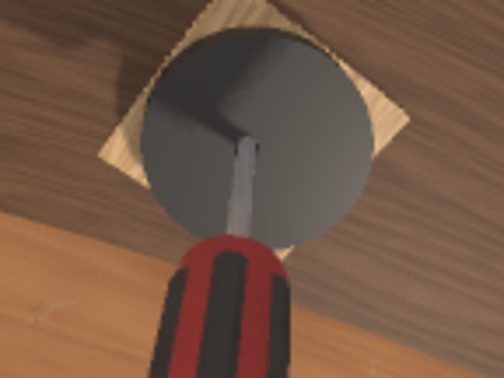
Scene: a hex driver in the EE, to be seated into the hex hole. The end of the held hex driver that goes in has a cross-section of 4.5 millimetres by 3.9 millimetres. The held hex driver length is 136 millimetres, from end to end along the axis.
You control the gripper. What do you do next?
Swing the hex driver's back end 7° right and 5° towards the camera, pivoting on its tip. Move the hex driver 0.5 mm left and 1.6 mm away from the camera. Then push it straight in.
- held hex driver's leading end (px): [247, 144]
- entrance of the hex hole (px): [246, 150]
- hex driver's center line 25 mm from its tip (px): [242, 191]
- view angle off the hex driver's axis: 24°
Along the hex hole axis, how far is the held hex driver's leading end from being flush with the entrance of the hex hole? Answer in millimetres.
Unclear at this size: roughly 0 to 4 mm. A closer look would help.
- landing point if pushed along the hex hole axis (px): [247, 143]
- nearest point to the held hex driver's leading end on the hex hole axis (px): [246, 150]
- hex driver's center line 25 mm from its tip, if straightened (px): [255, 179]
